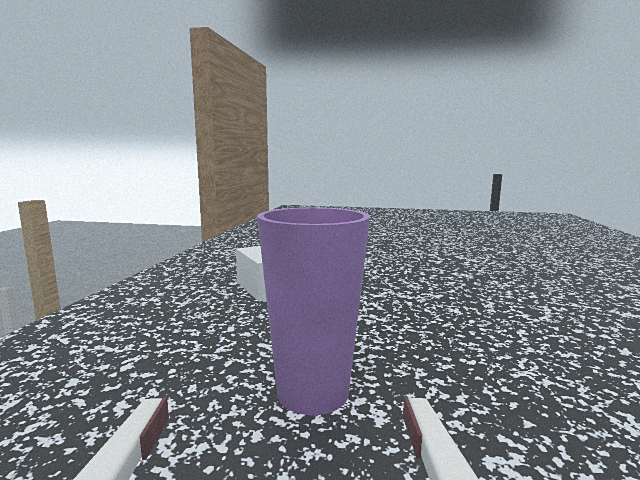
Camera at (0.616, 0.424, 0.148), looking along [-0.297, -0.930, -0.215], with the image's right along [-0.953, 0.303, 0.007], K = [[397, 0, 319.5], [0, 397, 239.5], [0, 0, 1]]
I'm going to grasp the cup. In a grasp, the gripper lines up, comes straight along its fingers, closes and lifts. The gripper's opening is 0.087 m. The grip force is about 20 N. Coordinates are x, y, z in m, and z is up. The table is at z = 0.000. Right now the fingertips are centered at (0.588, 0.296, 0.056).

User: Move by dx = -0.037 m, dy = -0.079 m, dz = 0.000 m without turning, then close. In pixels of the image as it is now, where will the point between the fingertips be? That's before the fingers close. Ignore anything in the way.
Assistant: (318, 314)

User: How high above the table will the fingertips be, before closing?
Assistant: 0.056 m

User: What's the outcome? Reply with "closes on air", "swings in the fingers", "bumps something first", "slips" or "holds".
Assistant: holds

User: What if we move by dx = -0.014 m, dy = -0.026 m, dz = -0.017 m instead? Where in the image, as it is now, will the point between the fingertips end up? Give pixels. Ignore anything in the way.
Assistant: (304, 400)

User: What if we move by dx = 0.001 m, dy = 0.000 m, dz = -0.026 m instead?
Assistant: (284, 466)

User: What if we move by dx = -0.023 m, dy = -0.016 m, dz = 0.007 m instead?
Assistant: (330, 359)

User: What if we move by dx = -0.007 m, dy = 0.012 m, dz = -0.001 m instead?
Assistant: (312, 425)

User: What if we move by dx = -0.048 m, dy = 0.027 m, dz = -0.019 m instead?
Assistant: (436, 473)

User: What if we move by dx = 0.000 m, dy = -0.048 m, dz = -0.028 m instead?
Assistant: (265, 400)

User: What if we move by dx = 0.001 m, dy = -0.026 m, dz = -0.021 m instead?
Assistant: (272, 414)

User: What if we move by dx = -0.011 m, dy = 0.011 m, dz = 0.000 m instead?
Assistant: (325, 420)
